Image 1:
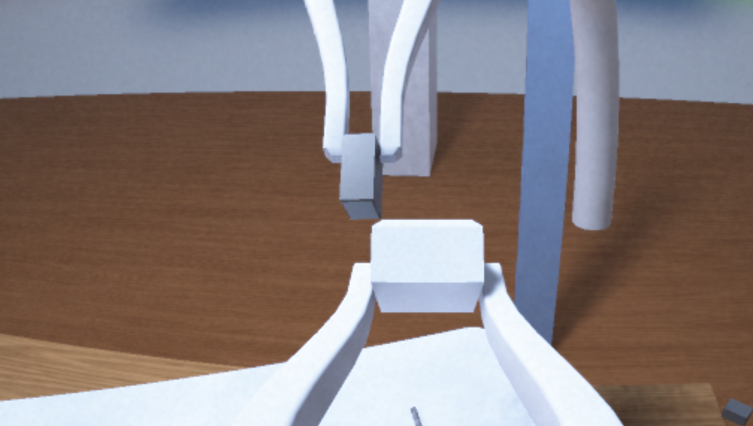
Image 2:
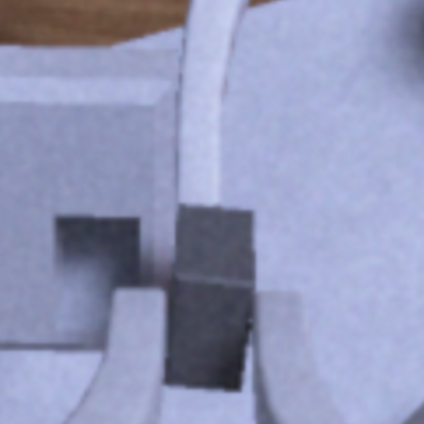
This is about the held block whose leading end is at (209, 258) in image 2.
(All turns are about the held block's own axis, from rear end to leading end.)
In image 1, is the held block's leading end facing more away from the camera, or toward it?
toward
